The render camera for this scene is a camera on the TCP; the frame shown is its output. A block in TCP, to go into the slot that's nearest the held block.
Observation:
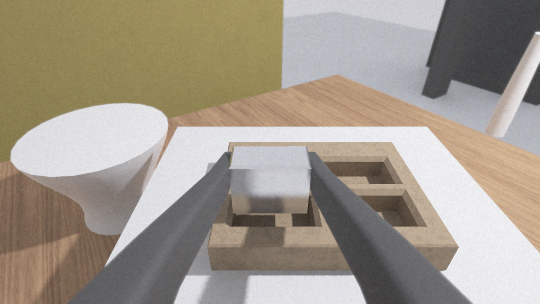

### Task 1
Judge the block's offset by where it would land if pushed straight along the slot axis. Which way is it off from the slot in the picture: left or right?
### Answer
Left

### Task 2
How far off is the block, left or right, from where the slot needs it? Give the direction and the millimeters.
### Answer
1.3 mm left

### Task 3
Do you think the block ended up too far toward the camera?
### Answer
No

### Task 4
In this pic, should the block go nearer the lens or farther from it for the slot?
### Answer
Nearer
